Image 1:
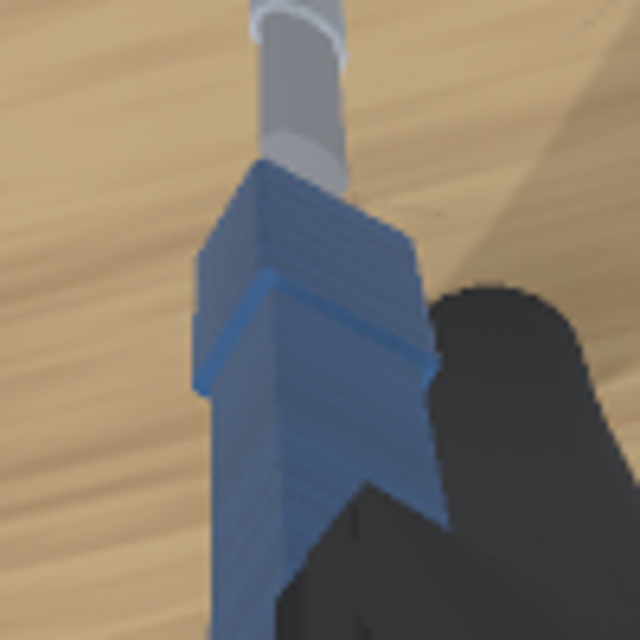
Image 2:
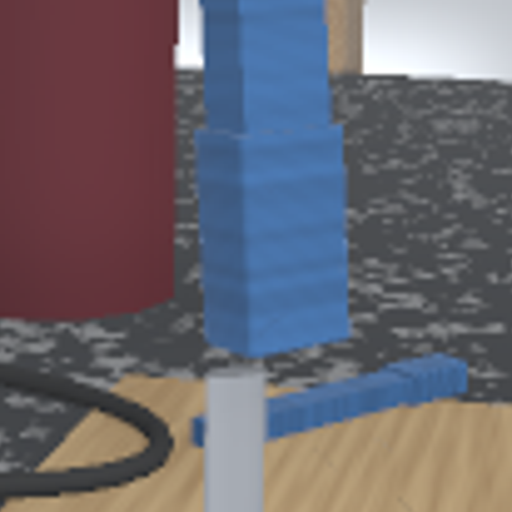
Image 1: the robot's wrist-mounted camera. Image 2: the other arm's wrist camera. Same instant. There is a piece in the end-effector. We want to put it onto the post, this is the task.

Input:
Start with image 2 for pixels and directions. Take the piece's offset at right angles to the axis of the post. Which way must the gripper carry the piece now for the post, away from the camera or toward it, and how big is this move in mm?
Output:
Away from the camera, 2.0 mm.

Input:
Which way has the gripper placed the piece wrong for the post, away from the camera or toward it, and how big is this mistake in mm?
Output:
Toward the camera, 2.0 mm.

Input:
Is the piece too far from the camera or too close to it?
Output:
Too close to the camera, by 2.0 mm.

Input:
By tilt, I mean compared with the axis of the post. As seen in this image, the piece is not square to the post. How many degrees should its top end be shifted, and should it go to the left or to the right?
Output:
4 degrees, to the right

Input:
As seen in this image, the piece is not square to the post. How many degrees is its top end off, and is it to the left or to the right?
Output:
4 degrees, to the left

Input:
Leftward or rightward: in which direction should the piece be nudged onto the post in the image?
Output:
Leftward

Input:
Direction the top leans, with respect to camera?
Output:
Away from the camera.

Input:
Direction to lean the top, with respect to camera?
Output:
Toward the camera.

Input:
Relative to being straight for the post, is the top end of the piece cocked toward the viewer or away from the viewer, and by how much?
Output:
Away from the viewer, 3°
